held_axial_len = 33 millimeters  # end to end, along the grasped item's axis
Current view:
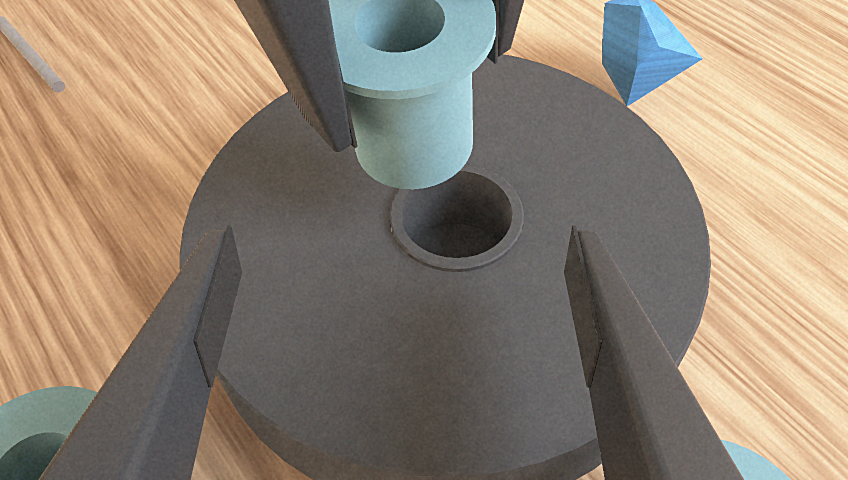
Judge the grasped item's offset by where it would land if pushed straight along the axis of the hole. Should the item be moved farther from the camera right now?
No

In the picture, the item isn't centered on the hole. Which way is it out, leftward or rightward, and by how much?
Leftward, 9 mm

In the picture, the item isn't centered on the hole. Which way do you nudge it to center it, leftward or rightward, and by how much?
Rightward, 9 mm

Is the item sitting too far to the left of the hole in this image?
Yes

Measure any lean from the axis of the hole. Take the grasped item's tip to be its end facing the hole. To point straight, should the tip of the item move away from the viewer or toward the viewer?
toward

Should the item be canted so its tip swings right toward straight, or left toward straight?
Left

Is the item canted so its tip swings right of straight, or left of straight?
Right

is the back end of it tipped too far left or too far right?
left
